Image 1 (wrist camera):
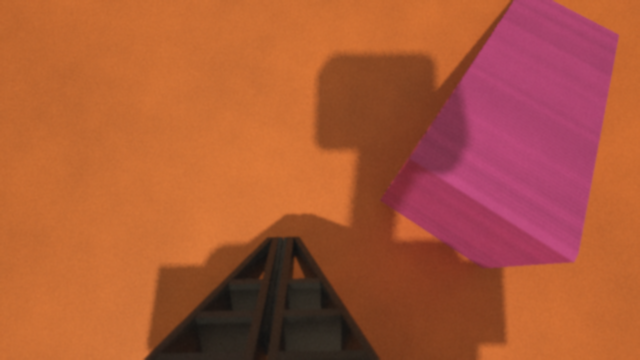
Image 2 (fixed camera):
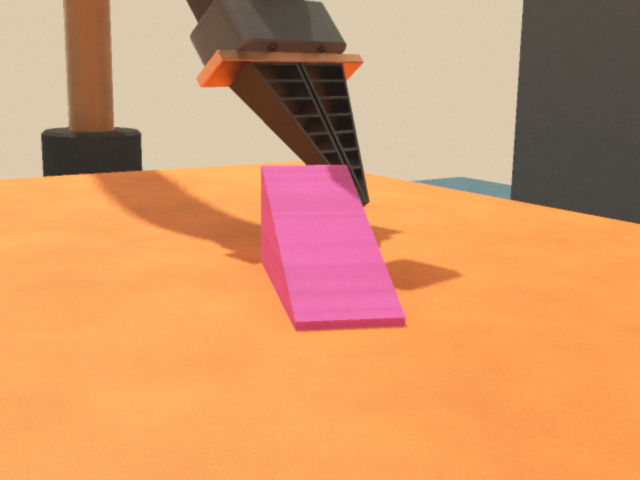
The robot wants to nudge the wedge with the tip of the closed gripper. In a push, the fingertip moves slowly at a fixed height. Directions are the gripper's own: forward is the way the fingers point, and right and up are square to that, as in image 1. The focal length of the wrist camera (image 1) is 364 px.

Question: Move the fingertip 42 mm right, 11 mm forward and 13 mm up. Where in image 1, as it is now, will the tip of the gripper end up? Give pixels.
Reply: (438, 181)

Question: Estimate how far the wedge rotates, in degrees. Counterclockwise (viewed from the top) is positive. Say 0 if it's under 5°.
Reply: 0
